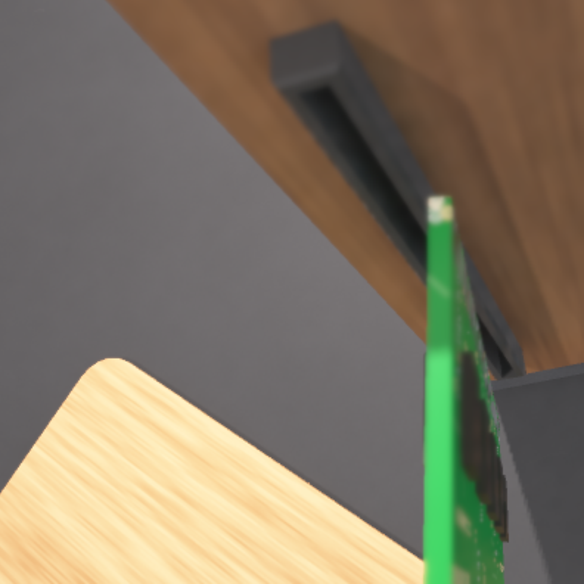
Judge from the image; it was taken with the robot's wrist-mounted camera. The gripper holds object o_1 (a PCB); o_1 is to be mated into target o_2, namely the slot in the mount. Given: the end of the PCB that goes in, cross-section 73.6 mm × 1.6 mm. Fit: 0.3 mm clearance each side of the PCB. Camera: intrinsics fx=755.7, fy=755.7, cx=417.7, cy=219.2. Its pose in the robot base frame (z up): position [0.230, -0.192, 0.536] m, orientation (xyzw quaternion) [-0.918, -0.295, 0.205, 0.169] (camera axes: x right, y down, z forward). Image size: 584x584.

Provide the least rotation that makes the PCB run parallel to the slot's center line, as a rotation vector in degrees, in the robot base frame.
[1, 1, 8]
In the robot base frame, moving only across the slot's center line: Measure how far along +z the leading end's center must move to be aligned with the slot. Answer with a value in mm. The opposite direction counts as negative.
+10.0
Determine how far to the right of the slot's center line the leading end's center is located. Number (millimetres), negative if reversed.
+1.9
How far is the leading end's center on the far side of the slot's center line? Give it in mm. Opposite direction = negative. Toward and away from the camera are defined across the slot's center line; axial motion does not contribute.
+9.8
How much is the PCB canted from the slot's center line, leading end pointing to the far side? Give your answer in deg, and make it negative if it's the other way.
0
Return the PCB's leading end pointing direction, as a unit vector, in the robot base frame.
[-0.62, 0.78, -0.02]
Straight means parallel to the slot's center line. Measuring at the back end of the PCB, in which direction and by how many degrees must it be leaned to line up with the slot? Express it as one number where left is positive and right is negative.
-8°
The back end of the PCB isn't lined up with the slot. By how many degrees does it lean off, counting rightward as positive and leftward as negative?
-8°
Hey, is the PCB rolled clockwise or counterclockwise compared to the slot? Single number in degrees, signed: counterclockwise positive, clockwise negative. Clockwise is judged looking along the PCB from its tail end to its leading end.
-8
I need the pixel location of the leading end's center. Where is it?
(477, 349)
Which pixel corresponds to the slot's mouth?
(450, 289)
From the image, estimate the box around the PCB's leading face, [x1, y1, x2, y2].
[431, 205, 498, 419]
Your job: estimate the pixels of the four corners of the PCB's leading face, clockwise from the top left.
(431, 206), (453, 205), (498, 419), (488, 419)
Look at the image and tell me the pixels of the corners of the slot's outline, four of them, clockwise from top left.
(302, 101), (334, 92), (516, 373), (501, 376)
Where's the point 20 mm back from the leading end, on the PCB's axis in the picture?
(480, 535)
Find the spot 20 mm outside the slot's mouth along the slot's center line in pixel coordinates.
(478, 482)
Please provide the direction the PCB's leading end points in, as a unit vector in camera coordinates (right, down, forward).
[0.02, -0.89, 0.46]
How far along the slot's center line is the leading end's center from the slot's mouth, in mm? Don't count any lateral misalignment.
3.9 mm
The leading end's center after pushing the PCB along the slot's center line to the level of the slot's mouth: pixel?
(472, 318)
